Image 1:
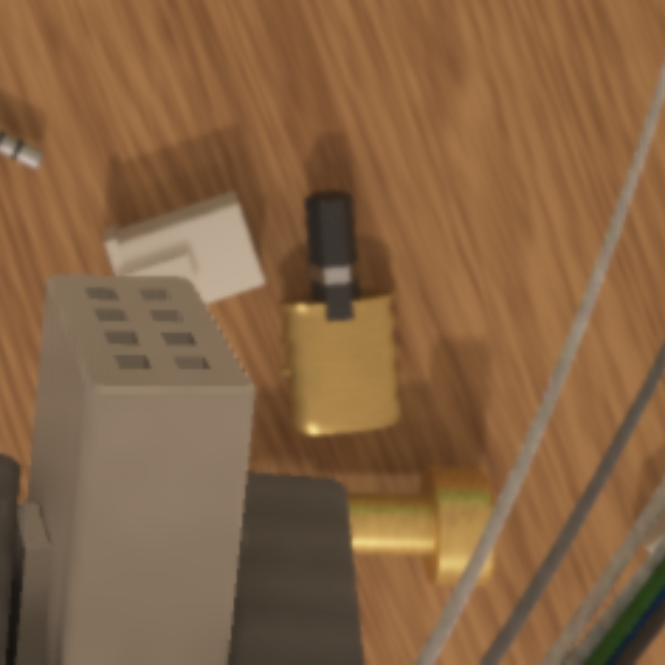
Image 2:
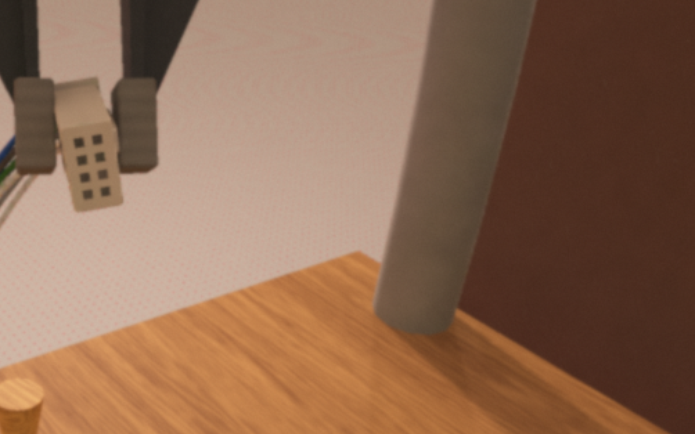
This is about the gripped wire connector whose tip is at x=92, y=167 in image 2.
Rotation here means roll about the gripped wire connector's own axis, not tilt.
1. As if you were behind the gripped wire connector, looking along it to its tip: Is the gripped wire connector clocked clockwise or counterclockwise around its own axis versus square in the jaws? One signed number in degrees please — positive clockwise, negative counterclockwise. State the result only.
10
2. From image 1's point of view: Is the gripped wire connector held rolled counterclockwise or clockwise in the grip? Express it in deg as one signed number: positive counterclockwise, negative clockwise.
10
